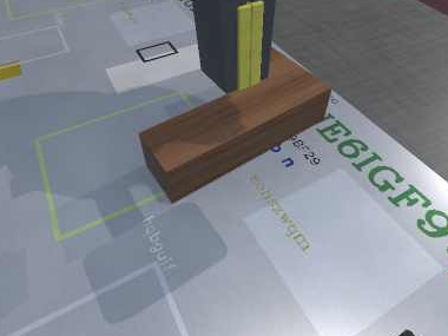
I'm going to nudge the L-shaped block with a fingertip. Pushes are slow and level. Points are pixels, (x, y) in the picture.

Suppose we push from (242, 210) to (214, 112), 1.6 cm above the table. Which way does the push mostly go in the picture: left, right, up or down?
up

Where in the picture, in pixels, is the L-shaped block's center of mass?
(246, 111)

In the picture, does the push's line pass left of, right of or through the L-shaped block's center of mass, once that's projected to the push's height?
Left of it

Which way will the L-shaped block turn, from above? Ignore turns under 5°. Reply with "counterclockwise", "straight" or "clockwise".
clockwise
